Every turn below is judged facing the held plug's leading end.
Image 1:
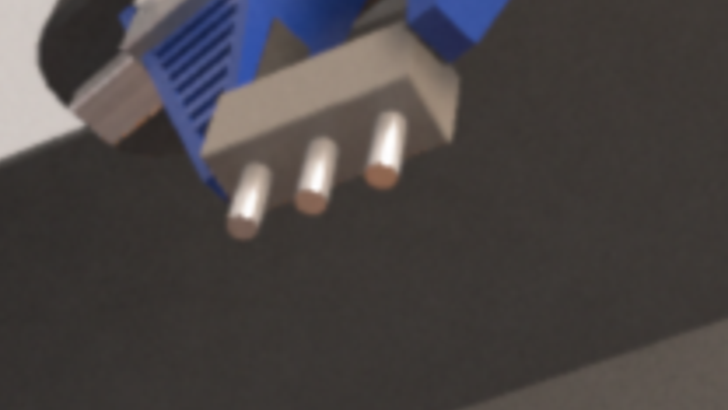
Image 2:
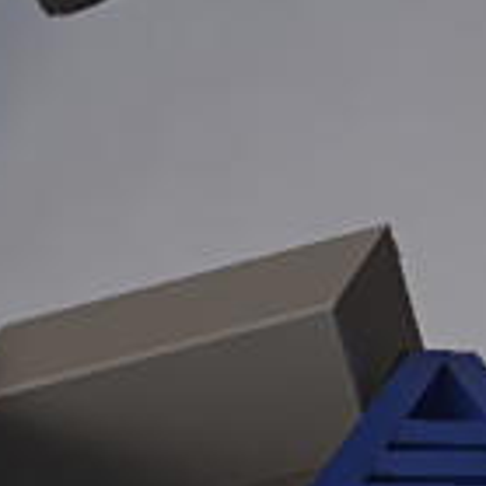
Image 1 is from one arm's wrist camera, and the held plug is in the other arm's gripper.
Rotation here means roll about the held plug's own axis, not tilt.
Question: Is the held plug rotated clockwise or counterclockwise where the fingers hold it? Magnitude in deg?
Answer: Clockwise, 16 degrees
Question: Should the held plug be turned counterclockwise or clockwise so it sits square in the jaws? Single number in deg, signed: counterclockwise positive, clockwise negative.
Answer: +16
